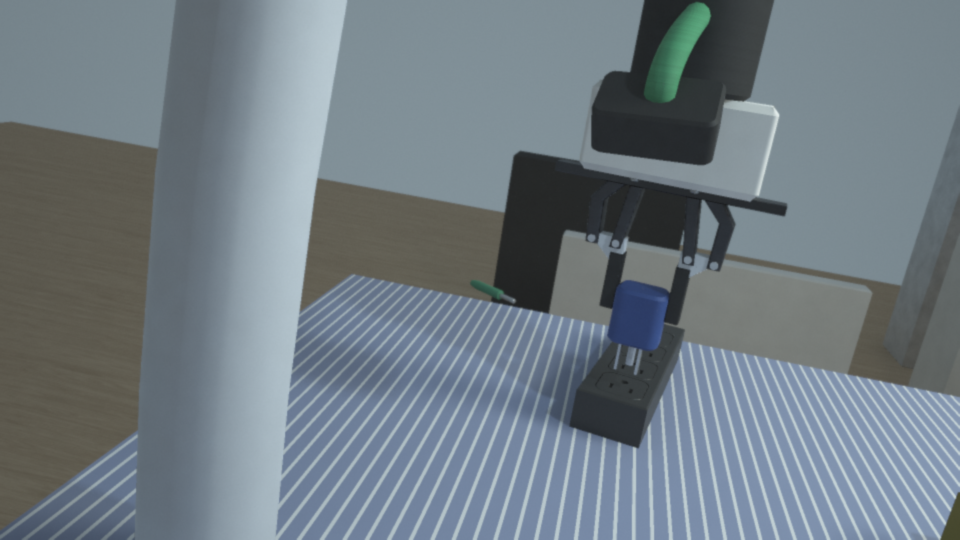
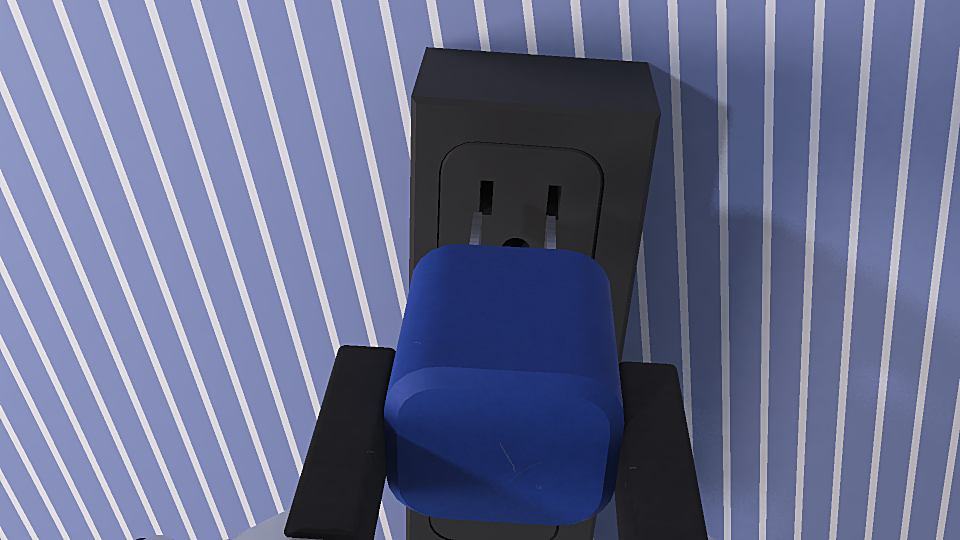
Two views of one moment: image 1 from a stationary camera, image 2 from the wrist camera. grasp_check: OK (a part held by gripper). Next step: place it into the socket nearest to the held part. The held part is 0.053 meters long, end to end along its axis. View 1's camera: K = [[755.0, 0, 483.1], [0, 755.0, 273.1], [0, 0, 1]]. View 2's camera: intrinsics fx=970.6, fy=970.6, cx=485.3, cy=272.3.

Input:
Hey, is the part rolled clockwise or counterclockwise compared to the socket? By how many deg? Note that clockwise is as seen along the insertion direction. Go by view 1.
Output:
1 degree counterclockwise
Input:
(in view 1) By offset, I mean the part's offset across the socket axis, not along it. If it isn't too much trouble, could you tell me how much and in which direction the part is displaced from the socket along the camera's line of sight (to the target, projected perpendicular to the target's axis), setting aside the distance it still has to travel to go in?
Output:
1.3 mm toward the camera
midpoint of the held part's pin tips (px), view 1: (627, 367)
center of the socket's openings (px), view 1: (622, 385)
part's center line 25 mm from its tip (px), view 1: (635, 331)
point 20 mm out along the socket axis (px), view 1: (628, 356)
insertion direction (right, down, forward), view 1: [-0.14, 0.95, 0.29]
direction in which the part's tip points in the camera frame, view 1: [-0.14, 0.94, 0.30]
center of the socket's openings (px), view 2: (517, 224)
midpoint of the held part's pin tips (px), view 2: (512, 253)
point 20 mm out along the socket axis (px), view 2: (515, 280)
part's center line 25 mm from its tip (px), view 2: (507, 335)
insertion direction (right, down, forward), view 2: [0.05, -0.53, 0.84]
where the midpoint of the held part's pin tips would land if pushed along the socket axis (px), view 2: (514, 218)
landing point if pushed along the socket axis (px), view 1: (623, 386)
